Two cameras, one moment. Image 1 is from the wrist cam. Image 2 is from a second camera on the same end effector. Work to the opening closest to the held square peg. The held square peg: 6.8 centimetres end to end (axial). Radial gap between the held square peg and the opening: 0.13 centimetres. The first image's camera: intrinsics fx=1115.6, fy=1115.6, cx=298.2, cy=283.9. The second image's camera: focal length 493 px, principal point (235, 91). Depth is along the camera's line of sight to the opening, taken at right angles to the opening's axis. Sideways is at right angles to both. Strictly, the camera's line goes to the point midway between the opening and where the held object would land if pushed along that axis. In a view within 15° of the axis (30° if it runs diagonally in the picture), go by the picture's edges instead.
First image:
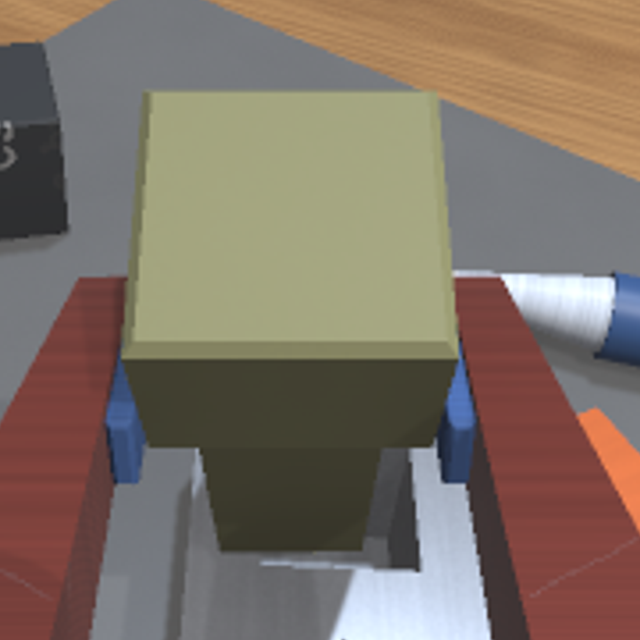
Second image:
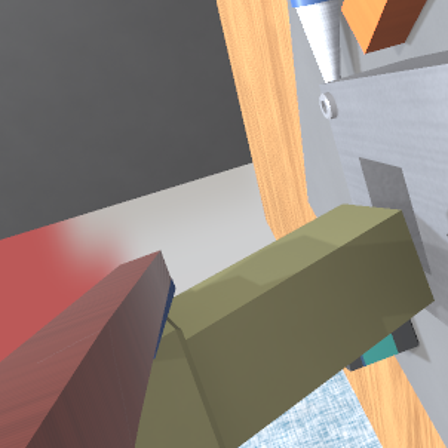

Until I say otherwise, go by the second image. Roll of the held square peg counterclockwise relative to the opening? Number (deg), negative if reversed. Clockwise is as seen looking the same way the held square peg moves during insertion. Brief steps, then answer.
Across its tip, its midline runs from (369, 206) to (400, 289)
Matched to the opening, that would run from (370, 206) to (399, 289)
So it's rolled about 1° counterclockwise
=> 1

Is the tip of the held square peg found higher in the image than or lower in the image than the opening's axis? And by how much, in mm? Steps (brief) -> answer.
Tip at (384, 248), opening at (391, 210)
Gap along the axis ≈ 3.7 mm
Pushed straight in, it lands at (400, 242)
Its miss has a component of 33.8 px toward the bottom of the picture
Scale that way ≈ 5.08 px/mm
Offset = 33.8 / 5.08 = 6.7 mm
=> Lower, 6.7 mm

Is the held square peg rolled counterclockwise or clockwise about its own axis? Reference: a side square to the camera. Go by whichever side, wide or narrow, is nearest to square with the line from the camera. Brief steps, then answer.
Across its tip, its midline runs from (369, 206) to (400, 289)
Square to the camera, that would run from (358, 209) to (413, 289)
So it's rolled about 27° clockwise
=> Clockwise

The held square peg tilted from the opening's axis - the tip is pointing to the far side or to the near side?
Far side

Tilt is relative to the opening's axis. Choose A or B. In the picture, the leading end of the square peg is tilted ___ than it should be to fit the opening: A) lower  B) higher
B

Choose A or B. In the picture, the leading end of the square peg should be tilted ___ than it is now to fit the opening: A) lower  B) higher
A
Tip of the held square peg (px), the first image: (290, 483)
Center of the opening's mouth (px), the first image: (339, 501)
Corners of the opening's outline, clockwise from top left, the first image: (264, 437), (409, 444), (421, 571), (260, 564)
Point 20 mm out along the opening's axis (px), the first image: (356, 407)
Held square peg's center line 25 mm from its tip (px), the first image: (290, 412)
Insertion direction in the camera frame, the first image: [-0.08, 0.73, 0.68]
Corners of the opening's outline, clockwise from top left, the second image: (358, 156), (401, 167), (431, 275), (383, 245)
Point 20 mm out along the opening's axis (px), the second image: (302, 240)
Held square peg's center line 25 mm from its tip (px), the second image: (289, 308)
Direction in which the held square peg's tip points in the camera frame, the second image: [0.84, -0.32, 0.43]
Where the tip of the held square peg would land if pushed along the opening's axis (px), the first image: (288, 500)

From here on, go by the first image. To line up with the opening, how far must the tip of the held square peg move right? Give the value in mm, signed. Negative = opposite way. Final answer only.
7.0

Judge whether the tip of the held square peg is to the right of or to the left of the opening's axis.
Left
